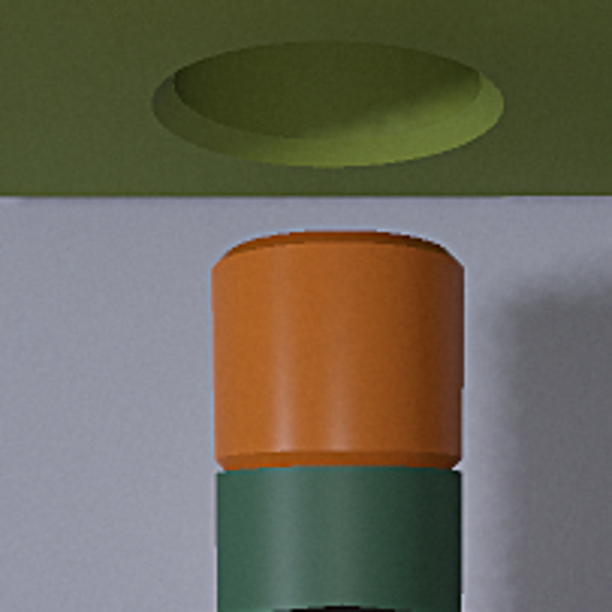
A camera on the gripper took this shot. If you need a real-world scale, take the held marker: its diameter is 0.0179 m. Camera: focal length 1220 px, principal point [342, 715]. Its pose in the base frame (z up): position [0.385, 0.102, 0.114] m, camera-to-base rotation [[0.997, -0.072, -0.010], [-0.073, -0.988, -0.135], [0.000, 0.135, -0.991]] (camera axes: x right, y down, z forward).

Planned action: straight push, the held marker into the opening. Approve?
Yes. It's lined up and straight, so guide it straight in.
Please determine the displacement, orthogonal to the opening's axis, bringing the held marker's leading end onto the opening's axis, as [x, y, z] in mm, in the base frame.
[-0.7, 0.0, -0.9]
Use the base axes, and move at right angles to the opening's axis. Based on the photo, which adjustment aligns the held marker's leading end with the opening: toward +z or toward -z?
-z
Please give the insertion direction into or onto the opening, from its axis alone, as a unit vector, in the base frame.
[0.07, 1.00, 0.00]
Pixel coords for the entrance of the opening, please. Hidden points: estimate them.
[327, 112]
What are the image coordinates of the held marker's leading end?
[337, 259]
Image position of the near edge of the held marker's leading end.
[338, 229]
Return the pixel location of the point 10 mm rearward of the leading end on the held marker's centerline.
[338, 404]
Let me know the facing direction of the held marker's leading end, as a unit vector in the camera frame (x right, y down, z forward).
[-0.01, -0.99, -0.13]
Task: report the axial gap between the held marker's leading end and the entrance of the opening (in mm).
10.1
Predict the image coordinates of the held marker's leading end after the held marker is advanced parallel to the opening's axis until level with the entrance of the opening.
[337, 107]
